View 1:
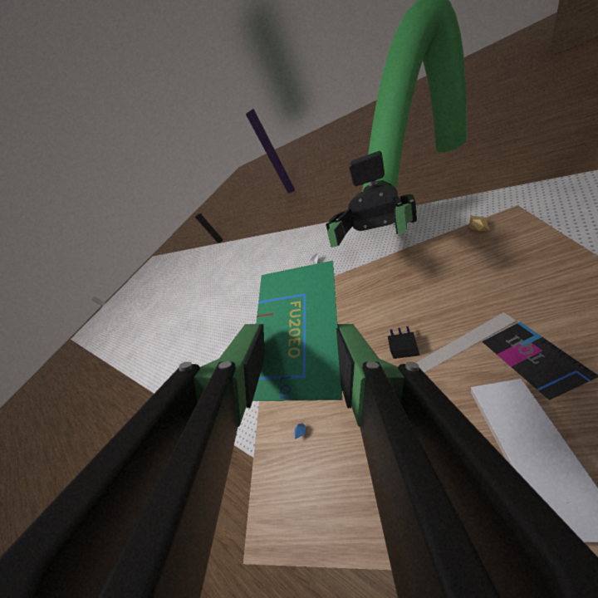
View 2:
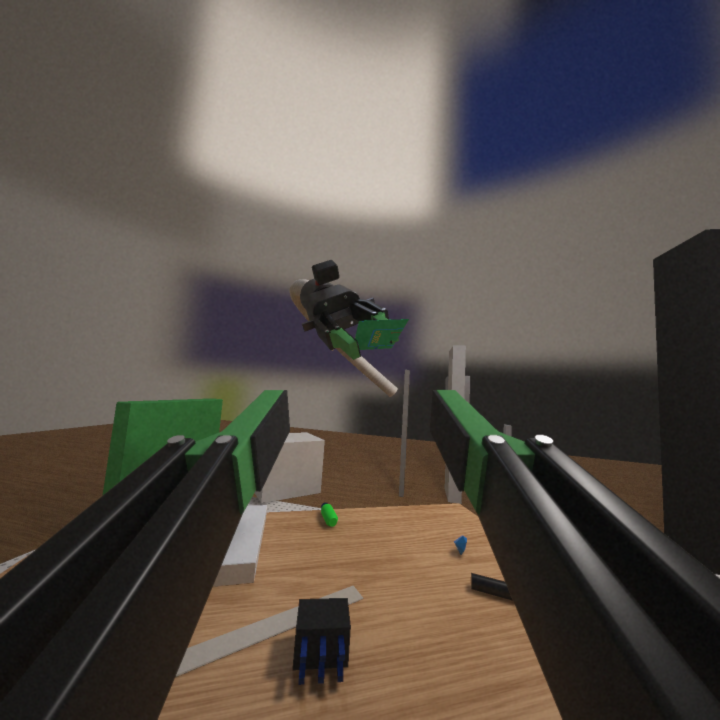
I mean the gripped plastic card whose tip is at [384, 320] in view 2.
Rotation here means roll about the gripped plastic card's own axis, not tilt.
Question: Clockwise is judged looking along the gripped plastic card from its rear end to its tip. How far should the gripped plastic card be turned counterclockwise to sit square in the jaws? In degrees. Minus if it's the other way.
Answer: -20.2
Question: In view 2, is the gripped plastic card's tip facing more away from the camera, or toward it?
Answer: toward
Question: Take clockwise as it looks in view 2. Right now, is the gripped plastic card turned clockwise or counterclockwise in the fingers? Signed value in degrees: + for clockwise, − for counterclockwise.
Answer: +20.2
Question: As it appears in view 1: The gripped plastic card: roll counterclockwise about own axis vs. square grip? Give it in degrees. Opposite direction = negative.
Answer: +20.2
